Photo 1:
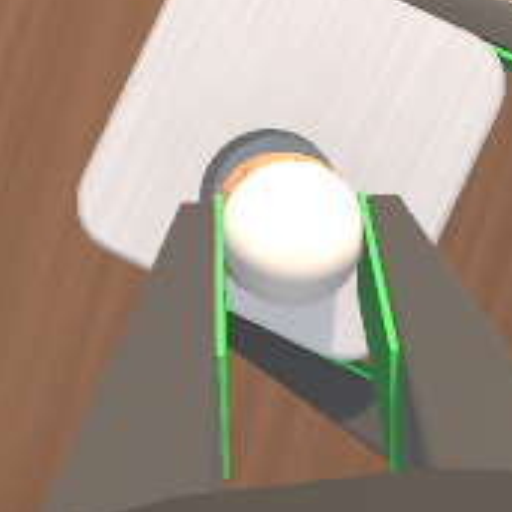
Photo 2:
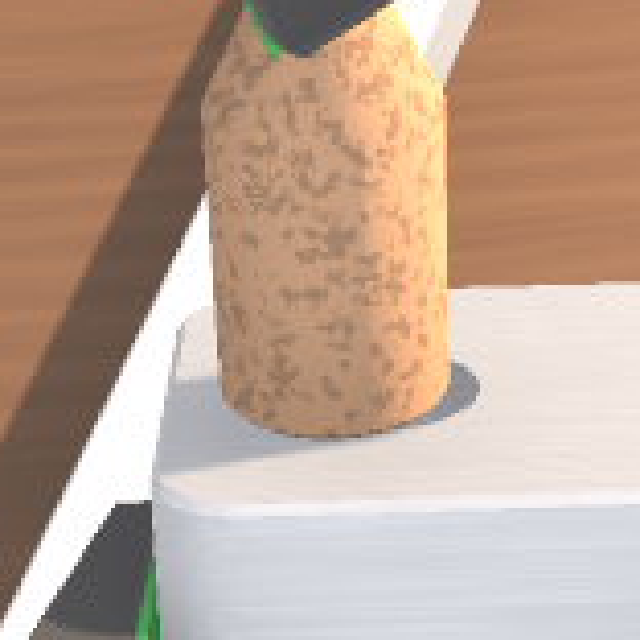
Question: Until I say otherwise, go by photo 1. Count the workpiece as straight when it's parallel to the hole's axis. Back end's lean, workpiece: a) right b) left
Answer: a
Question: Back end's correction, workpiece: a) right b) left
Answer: b
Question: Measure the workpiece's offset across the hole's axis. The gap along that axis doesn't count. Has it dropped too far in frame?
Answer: Yes
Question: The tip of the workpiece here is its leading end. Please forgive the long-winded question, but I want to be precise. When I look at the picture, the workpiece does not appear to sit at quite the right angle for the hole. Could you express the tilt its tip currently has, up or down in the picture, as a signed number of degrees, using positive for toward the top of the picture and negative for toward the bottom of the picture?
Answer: +3°
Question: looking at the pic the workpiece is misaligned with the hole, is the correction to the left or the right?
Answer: to the left
